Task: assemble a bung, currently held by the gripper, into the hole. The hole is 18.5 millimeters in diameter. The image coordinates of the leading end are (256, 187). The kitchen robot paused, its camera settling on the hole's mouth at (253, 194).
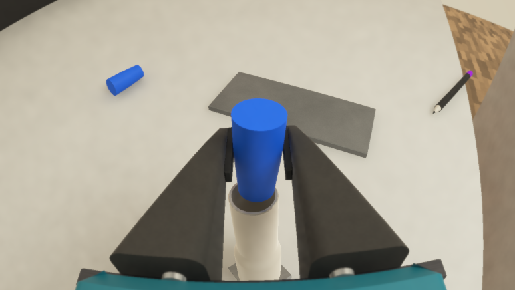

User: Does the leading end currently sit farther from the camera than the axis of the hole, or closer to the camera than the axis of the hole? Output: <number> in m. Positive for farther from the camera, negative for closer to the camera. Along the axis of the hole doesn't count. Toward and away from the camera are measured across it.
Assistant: 0.002
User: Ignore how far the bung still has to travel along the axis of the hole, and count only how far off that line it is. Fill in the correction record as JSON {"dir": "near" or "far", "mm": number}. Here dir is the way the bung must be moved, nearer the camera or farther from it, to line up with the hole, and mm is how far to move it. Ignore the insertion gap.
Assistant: {"dir": "near", "mm": 2}
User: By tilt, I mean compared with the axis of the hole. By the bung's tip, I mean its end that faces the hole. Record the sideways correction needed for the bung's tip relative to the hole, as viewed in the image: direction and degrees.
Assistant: Right, 4°
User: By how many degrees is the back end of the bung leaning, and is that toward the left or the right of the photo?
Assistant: 4°, toward the right.
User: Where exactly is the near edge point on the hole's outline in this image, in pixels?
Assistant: (254, 212)
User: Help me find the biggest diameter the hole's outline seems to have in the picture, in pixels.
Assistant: 44
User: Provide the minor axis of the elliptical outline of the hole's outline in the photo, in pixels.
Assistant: 33
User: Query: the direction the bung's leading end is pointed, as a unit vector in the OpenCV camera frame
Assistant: [-0.02, 0.80, 0.59]
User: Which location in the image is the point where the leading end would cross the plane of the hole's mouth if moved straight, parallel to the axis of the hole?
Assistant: (256, 190)
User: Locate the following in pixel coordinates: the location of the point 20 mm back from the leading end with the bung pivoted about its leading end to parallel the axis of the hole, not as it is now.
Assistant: (254, 152)
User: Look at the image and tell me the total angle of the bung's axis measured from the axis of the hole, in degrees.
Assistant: 4
